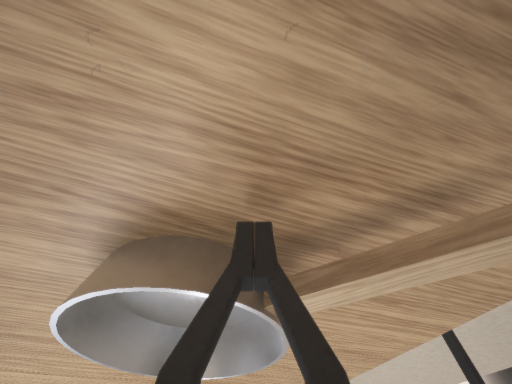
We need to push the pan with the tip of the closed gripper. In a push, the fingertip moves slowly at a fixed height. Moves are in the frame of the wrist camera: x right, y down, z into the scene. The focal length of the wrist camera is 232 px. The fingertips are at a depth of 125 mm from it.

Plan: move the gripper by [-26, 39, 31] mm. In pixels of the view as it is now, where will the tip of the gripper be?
[216, 280]

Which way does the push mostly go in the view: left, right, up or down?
down

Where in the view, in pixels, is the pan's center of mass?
[196, 304]

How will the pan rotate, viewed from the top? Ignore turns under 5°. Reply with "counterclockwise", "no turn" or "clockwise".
no turn

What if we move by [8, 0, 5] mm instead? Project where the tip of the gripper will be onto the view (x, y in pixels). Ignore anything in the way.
[268, 227]

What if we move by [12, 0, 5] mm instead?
[275, 227]

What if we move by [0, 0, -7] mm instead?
[254, 231]

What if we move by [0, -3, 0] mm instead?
[254, 224]

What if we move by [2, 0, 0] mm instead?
[258, 228]
